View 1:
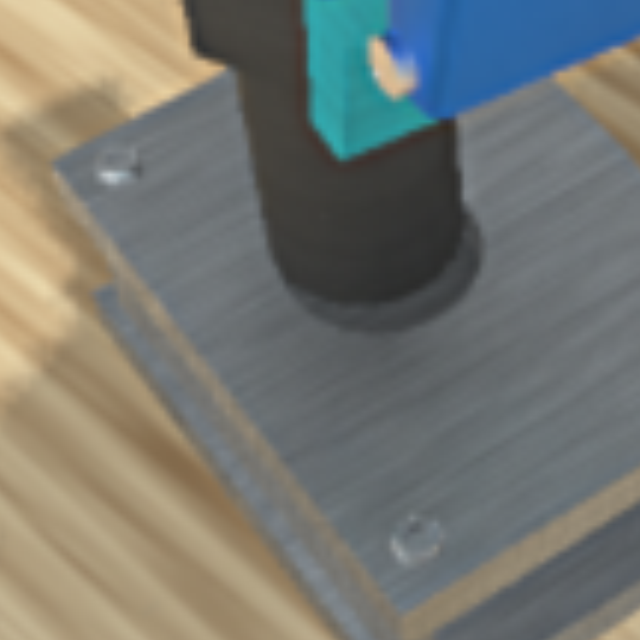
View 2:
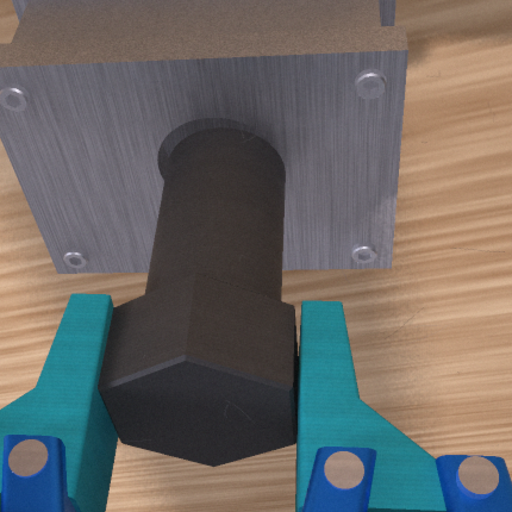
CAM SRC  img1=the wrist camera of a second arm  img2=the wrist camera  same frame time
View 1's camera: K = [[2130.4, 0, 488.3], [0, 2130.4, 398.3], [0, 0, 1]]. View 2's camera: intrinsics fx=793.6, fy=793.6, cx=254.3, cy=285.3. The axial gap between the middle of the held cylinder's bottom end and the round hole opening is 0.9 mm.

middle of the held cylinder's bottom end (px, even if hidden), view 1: (366, 237)
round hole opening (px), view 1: (381, 250)
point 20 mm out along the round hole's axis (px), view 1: (365, 122)
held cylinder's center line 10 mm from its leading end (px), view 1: (358, 175)
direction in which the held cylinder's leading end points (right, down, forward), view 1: [0.03, 0.56, 0.83]
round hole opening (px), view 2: (218, 165)
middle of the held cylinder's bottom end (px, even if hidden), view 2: (227, 166)
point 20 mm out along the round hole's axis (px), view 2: (208, 251)
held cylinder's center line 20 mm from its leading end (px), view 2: (218, 252)
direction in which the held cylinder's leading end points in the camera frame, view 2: [0.05, -0.77, 0.63]
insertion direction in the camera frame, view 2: [0.05, -0.77, 0.63]
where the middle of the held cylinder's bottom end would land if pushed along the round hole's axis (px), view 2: (227, 163)
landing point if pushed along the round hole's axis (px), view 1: (367, 242)

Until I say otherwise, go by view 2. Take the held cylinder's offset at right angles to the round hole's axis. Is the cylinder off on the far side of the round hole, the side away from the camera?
No

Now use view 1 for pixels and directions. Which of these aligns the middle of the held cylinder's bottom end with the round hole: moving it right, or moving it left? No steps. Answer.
right
